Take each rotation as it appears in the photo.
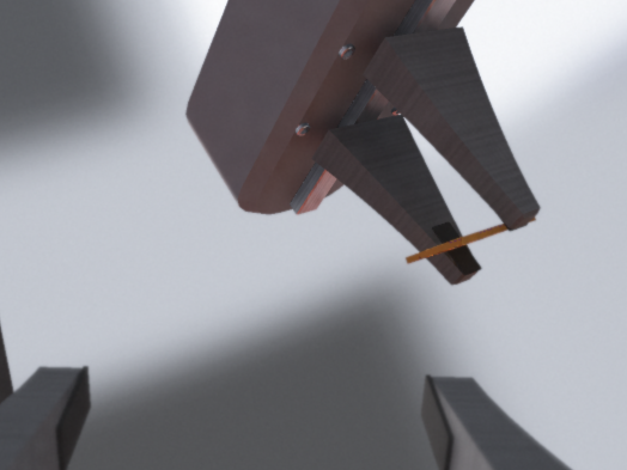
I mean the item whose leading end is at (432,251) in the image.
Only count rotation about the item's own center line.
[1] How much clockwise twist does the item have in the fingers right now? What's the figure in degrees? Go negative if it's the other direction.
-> 20
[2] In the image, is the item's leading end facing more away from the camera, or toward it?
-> toward
